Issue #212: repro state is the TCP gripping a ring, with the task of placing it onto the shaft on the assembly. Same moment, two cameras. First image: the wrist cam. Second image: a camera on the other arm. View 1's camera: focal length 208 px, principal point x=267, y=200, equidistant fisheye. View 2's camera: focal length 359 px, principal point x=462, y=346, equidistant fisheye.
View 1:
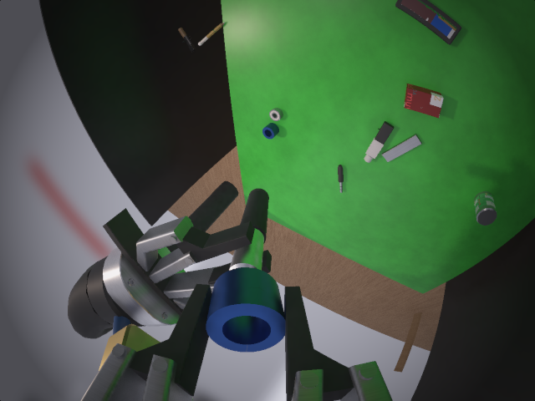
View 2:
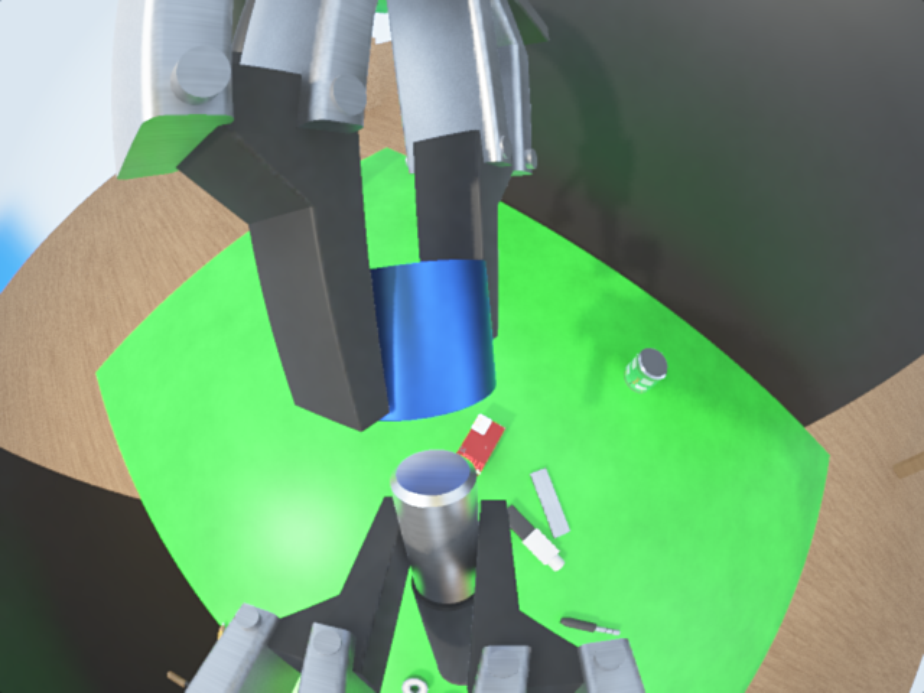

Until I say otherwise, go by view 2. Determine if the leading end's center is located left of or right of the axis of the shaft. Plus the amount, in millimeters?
Left, 1.1 mm

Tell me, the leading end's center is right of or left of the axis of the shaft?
Left

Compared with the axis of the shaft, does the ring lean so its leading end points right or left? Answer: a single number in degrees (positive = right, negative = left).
1

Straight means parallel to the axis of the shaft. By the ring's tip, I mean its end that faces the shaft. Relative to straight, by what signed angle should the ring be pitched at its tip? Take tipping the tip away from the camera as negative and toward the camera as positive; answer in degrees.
-10°

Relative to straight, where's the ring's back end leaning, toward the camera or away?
It's leaning away from the camera.

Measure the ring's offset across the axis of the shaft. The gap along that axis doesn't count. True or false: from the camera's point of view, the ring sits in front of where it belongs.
False

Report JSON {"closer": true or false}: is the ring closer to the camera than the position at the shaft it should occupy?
{"closer": false}

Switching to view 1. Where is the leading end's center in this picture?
x=246, y=293

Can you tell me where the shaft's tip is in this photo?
x=244, y=277

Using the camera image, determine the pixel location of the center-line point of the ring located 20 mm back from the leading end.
x=246, y=330

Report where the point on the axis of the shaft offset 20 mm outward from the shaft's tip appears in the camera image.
x=238, y=310

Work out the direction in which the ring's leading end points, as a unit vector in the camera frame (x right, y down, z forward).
[-0.09, -0.26, 0.96]

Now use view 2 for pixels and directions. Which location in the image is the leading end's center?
x=416, y=392

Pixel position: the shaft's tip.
x=432, y=471

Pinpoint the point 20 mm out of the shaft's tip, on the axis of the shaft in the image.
x=420, y=367

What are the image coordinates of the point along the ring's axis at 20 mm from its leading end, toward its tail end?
x=401, y=272

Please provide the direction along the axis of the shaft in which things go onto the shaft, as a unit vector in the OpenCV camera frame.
[0.05, 0.94, 0.34]

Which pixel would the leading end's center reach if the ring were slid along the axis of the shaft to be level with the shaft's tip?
x=424, y=457

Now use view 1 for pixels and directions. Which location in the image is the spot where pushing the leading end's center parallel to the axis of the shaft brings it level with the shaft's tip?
x=249, y=271

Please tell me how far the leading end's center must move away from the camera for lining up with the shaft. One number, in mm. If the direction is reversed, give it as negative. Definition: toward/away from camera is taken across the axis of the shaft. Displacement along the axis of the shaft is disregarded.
4.1

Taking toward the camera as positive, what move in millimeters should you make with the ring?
-4.1 mm
